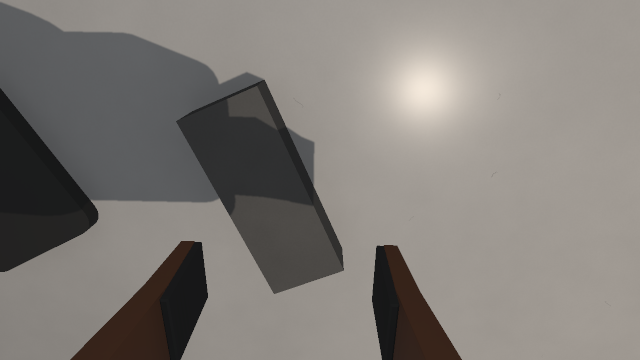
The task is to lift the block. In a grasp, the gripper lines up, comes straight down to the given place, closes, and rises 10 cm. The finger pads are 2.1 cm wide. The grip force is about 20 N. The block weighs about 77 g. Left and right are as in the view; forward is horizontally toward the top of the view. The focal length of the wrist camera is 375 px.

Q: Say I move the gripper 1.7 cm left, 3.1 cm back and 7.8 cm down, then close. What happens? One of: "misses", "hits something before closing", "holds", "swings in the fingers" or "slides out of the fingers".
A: hits something before closing

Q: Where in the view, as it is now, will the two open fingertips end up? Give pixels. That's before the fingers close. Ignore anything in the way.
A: (222, 232) and (321, 234)

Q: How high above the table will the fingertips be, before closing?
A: 0.5 cm

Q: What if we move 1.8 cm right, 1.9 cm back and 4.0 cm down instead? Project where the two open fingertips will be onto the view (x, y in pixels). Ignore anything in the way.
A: (277, 251) and (401, 254)

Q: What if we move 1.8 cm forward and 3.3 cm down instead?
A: (225, 179) and (366, 182)
